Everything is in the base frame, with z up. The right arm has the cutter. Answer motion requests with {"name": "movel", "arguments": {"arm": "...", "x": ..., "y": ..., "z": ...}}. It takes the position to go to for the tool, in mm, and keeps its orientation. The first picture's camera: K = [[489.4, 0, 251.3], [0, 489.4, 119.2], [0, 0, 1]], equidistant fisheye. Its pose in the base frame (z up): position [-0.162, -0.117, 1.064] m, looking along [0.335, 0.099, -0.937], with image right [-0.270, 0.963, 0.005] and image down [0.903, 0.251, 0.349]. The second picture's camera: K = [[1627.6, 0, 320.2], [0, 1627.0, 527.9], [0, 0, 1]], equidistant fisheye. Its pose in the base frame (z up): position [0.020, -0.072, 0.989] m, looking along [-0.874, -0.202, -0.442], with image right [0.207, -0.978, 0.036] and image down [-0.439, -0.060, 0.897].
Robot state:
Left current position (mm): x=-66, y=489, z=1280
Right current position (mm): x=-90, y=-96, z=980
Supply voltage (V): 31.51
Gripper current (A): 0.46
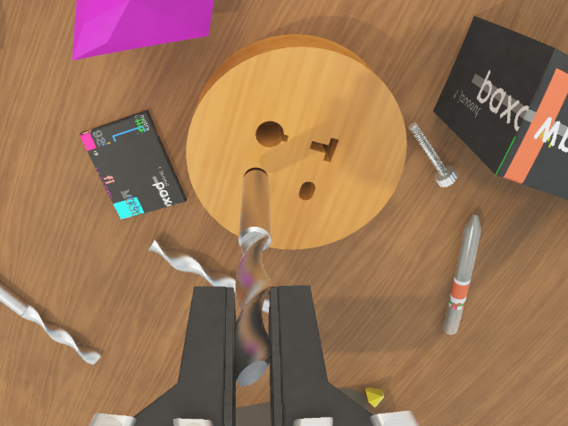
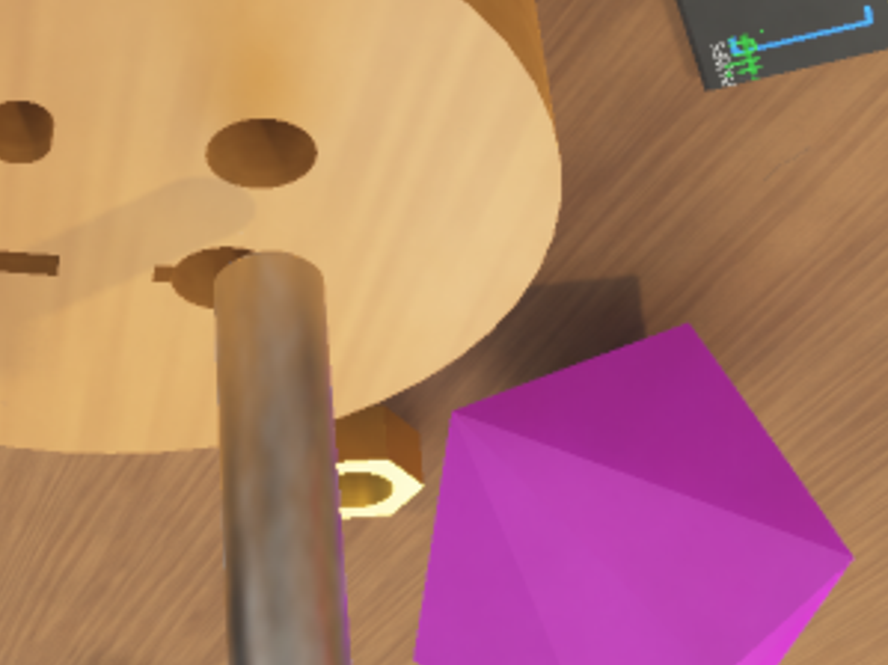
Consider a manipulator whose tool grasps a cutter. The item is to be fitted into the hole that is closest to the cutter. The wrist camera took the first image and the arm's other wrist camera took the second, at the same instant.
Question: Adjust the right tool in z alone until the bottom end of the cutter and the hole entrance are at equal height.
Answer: {"name": "movel", "arguments": {"arm": "right", "x": -90, "y": -96, "z": 971}}
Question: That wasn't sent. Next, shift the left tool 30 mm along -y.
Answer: {"name": "movel", "arguments": {"arm": "left", "x": -66, "y": 459, "z": 1280}}
